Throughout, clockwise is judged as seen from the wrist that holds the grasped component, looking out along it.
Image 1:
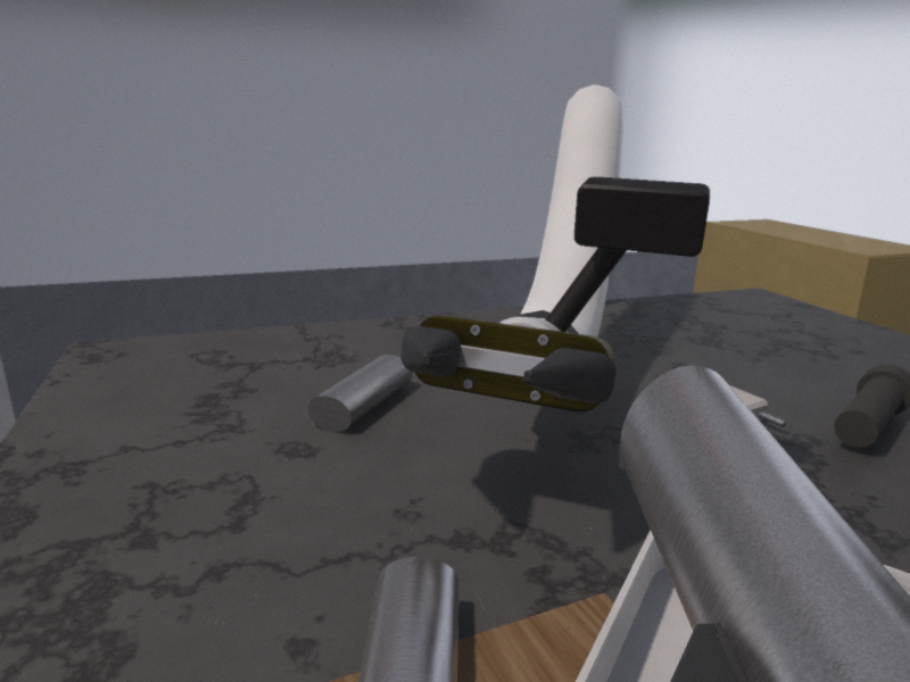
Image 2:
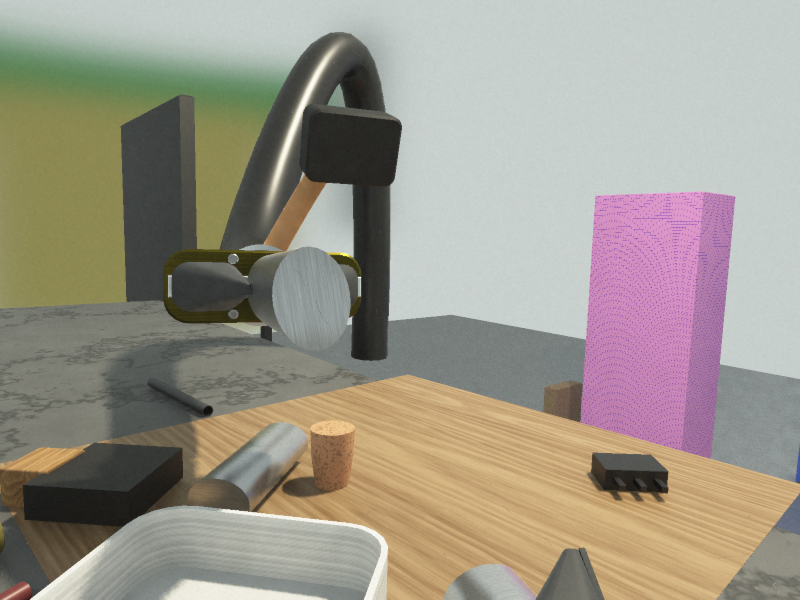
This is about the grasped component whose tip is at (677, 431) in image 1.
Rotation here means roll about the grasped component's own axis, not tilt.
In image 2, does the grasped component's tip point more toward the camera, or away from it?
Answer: Toward

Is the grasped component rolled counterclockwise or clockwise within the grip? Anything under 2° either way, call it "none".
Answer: Clockwise

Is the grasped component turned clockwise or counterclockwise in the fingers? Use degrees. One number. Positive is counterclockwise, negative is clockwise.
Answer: -10
